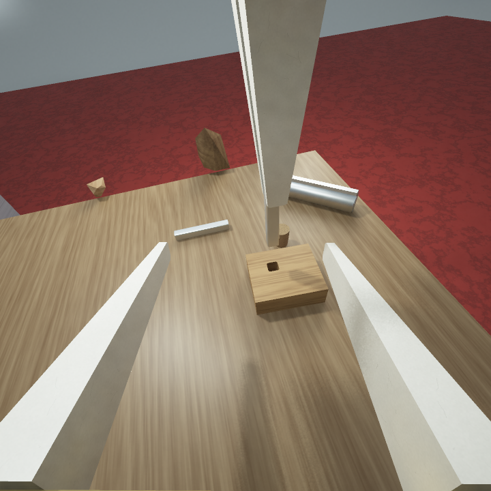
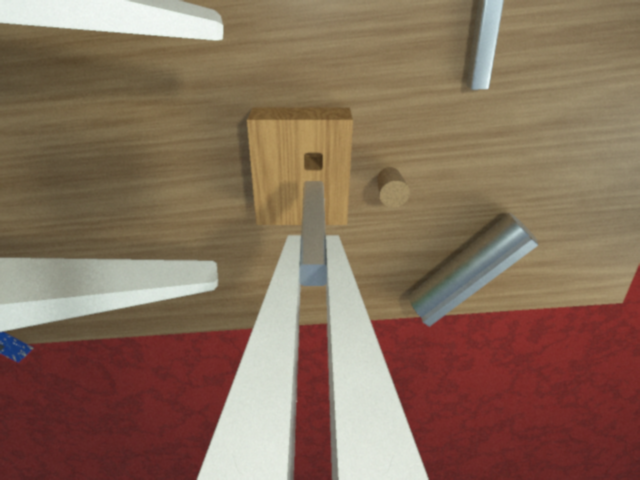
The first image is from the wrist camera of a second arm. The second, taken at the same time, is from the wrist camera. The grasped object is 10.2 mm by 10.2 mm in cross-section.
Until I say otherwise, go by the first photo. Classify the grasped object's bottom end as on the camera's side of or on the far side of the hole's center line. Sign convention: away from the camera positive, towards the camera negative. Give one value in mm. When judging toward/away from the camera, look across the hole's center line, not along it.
0

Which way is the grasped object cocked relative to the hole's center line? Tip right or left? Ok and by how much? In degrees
0°
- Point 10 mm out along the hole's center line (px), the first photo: [272, 260]
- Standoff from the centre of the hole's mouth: 36 mm
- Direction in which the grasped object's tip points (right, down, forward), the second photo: [0.00, -0.56, 0.83]
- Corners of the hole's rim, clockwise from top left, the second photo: [303, 152], [323, 152], [322, 170], [303, 170]

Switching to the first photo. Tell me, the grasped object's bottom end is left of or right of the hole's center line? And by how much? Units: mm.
0 mm

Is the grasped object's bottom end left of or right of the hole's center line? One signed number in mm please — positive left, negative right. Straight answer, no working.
0
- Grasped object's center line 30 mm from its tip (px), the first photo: [271, 217]
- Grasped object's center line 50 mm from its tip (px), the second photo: [313, 246]

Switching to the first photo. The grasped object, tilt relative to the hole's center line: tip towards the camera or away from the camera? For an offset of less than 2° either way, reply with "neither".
neither
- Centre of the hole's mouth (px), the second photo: [313, 161]
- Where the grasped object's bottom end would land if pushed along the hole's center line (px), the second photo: [313, 161]
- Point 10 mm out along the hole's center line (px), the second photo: [313, 168]
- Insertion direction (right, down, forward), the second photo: [0.00, -0.56, 0.83]
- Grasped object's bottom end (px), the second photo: [313, 190]

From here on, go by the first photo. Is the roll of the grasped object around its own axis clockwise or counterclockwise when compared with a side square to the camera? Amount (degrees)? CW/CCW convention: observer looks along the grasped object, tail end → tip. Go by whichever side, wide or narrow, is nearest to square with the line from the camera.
Unclear from this view: probably between 4° clockwise and 25° counterclockwise. A closer look or another angle would help.
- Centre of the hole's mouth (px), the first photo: [272, 266]
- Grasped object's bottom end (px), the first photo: [272, 242]
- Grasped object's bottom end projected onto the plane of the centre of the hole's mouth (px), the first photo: [272, 266]

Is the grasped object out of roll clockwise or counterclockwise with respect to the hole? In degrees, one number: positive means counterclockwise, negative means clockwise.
0
